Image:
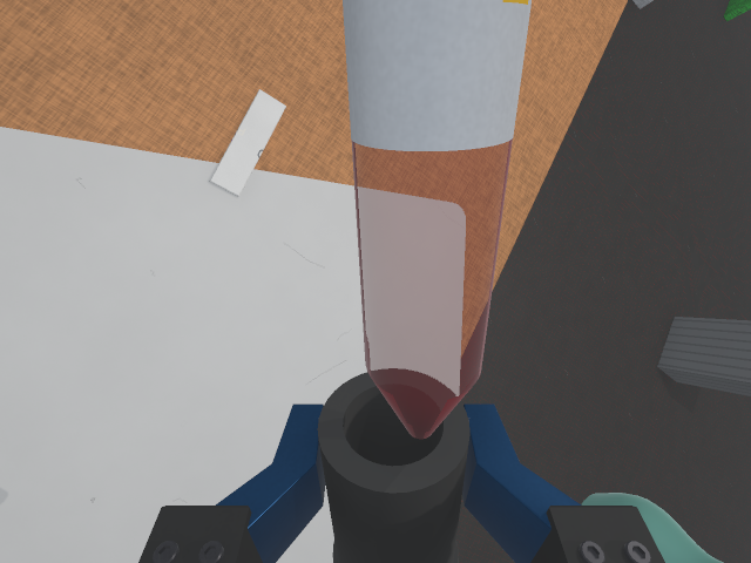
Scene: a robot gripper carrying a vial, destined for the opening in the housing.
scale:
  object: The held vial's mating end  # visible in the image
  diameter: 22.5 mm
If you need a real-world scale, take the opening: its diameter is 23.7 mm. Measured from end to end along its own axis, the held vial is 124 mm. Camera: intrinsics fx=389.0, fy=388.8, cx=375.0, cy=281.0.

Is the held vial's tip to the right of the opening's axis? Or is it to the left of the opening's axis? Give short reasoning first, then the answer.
Tip at [420, 428], opening at [393, 420]
Gap along the axis ≈ 2.8 mm
Pushed straight in, it lands at [419, 436]
Its miss has a component of 27.0 px to the right
Scale that way ≈ 4.35 px/mm
Offset = 27.0 / 4.35 = 6.2 mm
Answer: right
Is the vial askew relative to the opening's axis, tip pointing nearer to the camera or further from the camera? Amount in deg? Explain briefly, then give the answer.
If it were straight, the vial would be seen about 40° from end-on
It's seen about 40° from end-on
Its back end leans 40 - 40 = 0°
Answer: 0°
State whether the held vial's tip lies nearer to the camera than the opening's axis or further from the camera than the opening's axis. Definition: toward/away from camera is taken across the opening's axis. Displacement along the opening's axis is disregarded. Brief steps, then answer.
Tip at [420, 428], opening at [393, 420]
Gap along the axis ≈ 2.8 mm
Pushed straight in, it lands at [419, 436]
Its miss has a component of 15.5 px nearer to the camera
Scale that way ≈ 3.58 px/mm
Offset = 15.5 / 3.58 = 4.3 mm
Answer: nearer
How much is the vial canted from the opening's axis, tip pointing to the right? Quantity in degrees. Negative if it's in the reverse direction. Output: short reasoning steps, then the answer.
Tip at [420, 428]
50 mm back along its center line: [427, 213]
If it were straight, that would be at [427, 213]
The difference has a component of 0.0 px to the right
At about 6.4 px/mm, that's 0.0 / 6.4 = 0.0 mm
Its back end leans asin(0.0 / 50) = 0° that way
Answer: 0
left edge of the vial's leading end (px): [407, 427]
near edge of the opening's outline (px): [391, 465]
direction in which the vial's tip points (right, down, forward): [0.03, 0.87, 0.50]
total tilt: 0°
